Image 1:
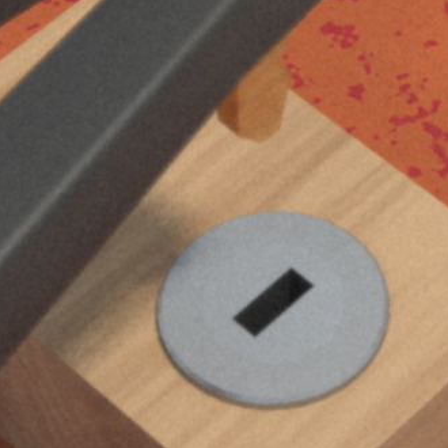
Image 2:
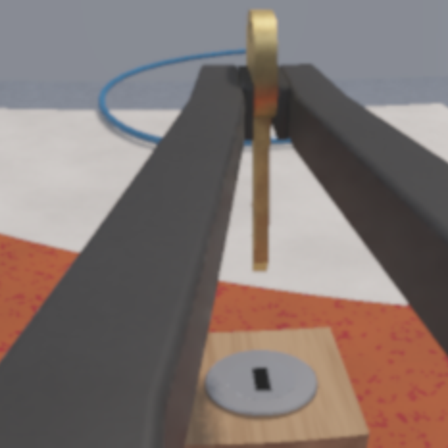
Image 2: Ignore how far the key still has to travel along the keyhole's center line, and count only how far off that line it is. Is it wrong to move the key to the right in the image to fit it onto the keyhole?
No

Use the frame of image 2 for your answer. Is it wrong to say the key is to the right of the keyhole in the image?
Yes

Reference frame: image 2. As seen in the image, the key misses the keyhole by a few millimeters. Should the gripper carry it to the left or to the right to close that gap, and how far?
To the right, 1.4 mm

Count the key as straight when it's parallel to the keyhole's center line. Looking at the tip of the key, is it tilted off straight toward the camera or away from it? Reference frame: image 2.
Toward

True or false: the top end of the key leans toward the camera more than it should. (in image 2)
False

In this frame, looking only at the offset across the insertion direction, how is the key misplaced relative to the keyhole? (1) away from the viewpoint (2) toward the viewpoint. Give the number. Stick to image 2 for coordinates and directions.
1

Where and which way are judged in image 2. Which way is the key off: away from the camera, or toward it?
away
